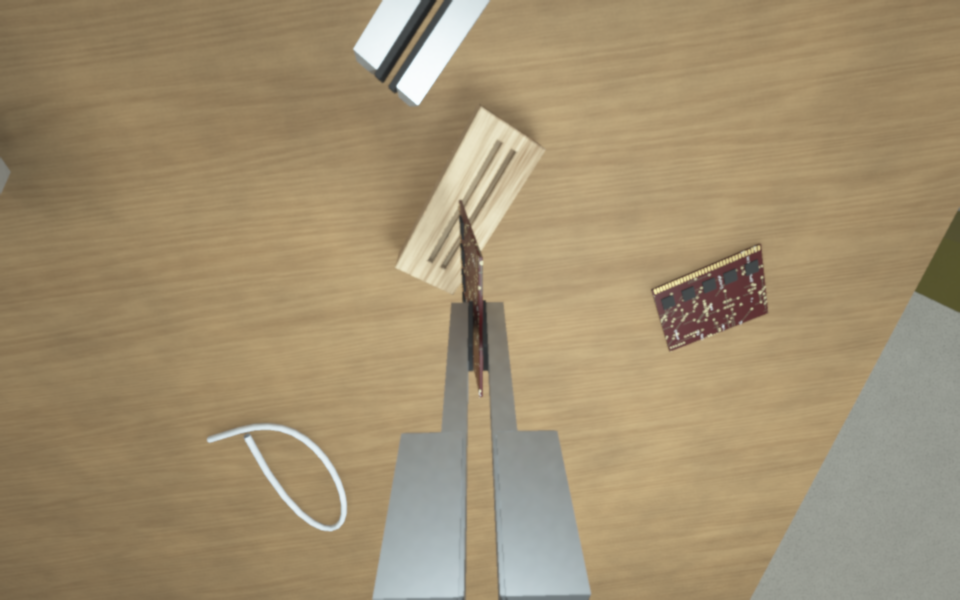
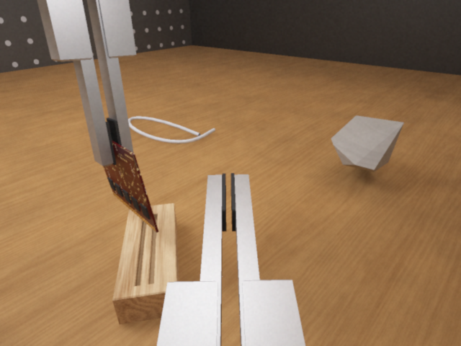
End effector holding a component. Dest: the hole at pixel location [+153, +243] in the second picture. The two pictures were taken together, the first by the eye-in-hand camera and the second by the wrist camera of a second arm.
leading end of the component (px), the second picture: (134, 211)
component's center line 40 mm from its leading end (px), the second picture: (118, 165)
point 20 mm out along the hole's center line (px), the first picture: (463, 219)
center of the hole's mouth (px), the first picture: (462, 206)

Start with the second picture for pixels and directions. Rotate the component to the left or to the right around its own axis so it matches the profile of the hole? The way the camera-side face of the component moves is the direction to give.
left

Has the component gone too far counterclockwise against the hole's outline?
Yes
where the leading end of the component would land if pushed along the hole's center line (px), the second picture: (136, 224)
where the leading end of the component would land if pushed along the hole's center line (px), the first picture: (461, 255)
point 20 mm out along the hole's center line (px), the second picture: (149, 221)

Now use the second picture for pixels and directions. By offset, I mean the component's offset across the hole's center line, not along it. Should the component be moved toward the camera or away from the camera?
toward the camera

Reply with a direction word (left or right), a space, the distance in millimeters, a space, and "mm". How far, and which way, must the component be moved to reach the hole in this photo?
right 9 mm
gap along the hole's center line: 12 mm
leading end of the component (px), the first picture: (462, 265)
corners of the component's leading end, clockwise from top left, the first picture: (458, 202), (461, 202), (465, 317), (462, 317)

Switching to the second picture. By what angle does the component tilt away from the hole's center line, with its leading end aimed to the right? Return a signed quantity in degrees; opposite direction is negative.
6

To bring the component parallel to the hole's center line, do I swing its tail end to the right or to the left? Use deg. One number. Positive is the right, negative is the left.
6
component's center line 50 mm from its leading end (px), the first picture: (477, 321)
